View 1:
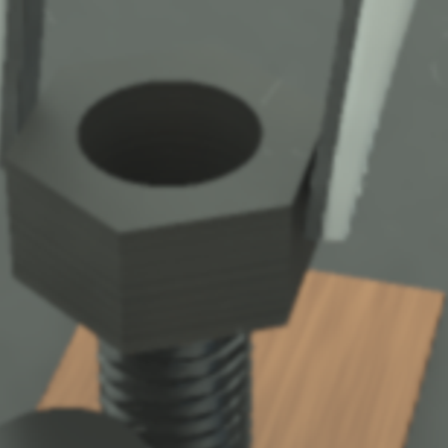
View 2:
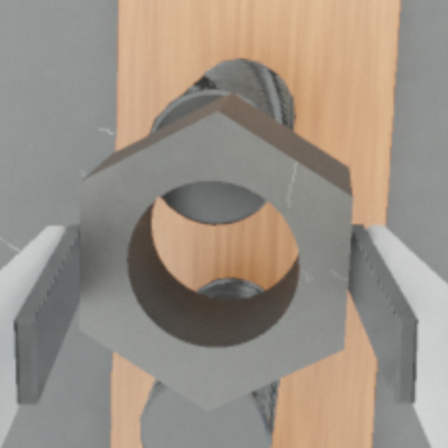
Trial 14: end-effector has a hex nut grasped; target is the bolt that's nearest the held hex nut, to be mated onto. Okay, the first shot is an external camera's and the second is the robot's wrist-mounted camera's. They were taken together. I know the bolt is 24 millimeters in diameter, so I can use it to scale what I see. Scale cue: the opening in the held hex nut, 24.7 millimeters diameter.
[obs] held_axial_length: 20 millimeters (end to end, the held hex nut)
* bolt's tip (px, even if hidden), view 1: (172, 228)
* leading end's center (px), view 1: (171, 252)
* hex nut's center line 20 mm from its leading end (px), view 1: (170, 134)
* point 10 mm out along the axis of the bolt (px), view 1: (171, 171)
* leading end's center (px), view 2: (226, 226)
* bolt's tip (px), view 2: (213, 159)
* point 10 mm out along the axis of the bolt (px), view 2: (206, 172)
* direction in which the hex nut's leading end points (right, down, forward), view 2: [0.11, -0.16, 0.98]
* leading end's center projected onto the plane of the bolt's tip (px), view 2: (229, 220)
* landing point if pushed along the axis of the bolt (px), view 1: (172, 275)

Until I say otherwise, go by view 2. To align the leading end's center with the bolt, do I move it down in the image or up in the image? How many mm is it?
up, 10.3 mm

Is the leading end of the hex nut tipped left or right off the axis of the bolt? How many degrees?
0 degrees

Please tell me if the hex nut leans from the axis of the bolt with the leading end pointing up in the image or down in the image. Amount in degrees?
0 degrees

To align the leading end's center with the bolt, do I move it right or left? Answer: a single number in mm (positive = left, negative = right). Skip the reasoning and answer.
2.6

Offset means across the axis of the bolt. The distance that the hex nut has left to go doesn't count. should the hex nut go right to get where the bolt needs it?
no
